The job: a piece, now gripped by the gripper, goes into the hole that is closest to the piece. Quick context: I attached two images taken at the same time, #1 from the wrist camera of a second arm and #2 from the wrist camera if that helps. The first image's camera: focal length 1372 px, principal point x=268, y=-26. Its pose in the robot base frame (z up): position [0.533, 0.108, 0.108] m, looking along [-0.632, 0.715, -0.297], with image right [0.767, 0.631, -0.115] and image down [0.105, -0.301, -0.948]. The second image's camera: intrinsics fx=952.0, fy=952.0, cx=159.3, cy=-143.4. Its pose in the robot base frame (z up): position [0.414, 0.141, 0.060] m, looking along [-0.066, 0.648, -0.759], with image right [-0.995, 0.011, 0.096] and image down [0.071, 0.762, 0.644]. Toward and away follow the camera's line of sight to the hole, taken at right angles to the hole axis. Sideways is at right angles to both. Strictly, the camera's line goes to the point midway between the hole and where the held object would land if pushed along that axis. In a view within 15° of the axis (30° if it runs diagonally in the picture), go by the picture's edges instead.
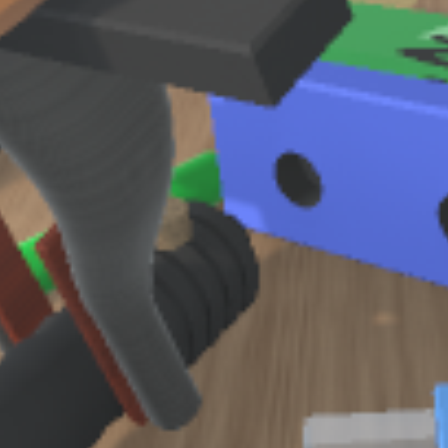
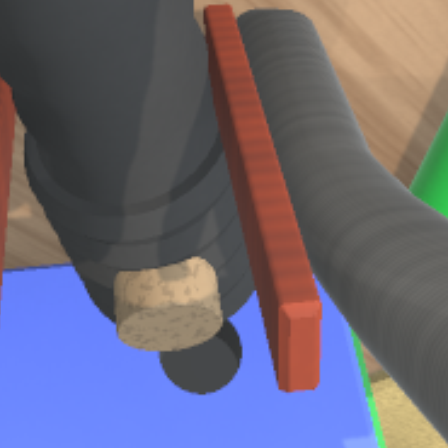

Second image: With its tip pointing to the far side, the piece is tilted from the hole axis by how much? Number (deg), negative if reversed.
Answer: 2
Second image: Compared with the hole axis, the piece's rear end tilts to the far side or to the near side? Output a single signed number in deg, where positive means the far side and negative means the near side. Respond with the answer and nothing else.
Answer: -2
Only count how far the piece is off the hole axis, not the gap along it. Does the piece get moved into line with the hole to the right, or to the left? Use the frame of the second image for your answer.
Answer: right
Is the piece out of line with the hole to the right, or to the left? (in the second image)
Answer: left
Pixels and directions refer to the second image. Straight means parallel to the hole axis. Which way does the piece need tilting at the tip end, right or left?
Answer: Left
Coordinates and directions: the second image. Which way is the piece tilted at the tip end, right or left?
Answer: Right
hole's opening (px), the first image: x=297, y=180
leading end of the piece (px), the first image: x=226, y=237
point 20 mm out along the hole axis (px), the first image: x=212, y=237
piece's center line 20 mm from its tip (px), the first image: x=148, y=308
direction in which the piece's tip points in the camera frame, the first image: [0.49, -0.31, 0.82]
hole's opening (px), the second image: x=200, y=349
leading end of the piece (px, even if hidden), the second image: x=184, y=268
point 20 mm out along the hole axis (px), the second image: x=203, y=262
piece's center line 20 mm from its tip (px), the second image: x=145, y=163
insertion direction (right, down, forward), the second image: [0.01, 0.76, 0.65]
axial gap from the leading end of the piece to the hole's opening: 19.0 mm
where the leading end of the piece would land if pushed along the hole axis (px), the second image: x=183, y=349
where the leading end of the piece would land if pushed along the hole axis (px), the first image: x=307, y=183
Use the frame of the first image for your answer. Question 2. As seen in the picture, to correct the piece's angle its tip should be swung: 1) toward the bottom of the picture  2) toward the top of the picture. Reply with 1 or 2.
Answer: 1
